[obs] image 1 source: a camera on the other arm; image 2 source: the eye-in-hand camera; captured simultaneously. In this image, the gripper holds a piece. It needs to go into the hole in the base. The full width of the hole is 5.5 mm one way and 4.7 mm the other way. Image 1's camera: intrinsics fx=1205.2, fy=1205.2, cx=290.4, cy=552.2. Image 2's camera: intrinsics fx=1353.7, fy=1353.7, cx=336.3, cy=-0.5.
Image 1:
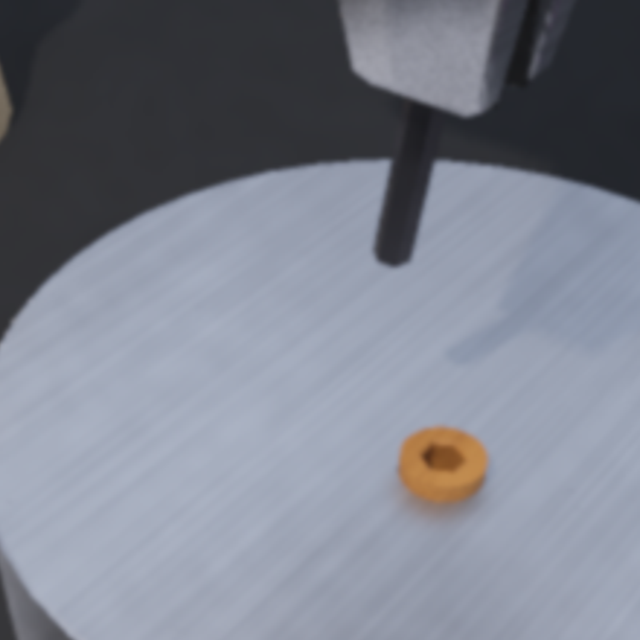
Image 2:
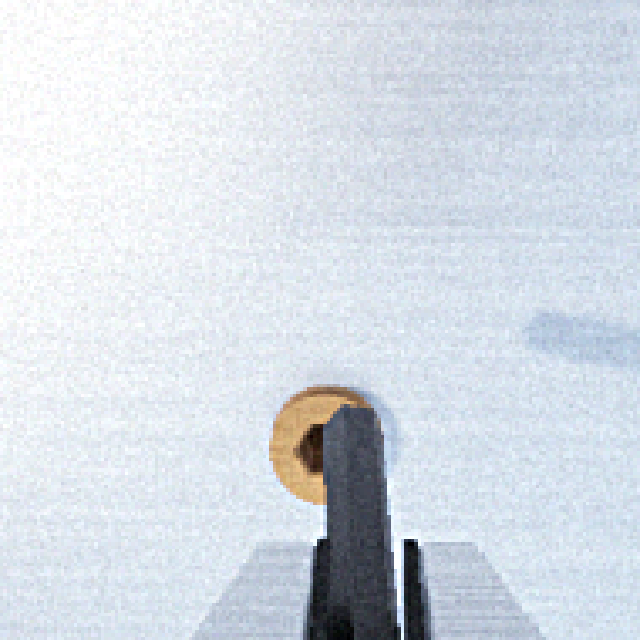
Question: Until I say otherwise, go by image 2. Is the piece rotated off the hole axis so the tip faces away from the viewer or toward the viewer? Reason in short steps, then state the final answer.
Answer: If it were straight, the piece would be seen about 23° from end-on
It's seen about 30° from end-on
Its tail end leans 30 - 23 = 7° away from the viewer, so its tip points toward the viewer
=> toward
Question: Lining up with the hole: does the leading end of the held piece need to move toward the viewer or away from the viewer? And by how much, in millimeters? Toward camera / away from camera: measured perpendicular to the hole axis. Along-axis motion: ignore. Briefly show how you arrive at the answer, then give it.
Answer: Image 2: tip at [352, 428], hole at [326, 451]
Image 1: tip at [391, 257], hole at [443, 455]
Let g be the gap along the axis, d the offset away from image 2's camera, and s the offset to the right in image 2
s ≈ 2.1 mm
In image 2 it looks -1.8 mm out along the axis: 0.41 g + 0.91 d - 0.02 s = -1.8
In image 1 it looks 21.2 mm out along the axis: 0.74 g - 0.35 d + 0.58 s = 21.2
Solving: g = 21.5 mm, d = -11.6 mm
=> away, 11.6 mm
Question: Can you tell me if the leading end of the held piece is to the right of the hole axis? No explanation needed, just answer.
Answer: yes
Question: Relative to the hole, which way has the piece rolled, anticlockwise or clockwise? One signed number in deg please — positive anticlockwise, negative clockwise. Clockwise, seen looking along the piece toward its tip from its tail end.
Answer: -12
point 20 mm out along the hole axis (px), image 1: [462, 319]
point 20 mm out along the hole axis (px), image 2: [318, 560]
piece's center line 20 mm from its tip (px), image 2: [361, 596]
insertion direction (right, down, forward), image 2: [0.02, -0.10, 1.00]
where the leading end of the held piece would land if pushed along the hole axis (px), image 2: [355, 331]
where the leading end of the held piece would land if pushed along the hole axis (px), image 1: [379, 405]
